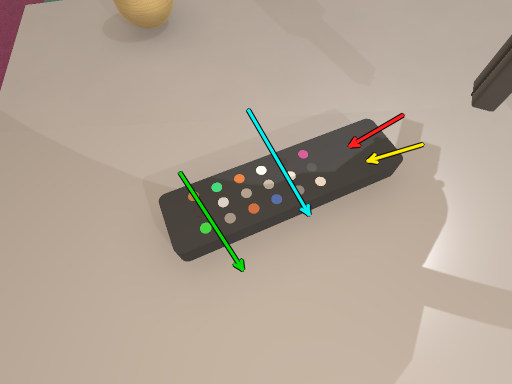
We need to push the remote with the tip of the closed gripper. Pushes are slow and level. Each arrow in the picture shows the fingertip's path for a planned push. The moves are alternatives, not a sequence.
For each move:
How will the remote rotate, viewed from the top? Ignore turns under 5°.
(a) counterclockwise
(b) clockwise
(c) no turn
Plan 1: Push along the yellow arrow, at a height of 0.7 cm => c
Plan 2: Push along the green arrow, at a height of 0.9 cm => a
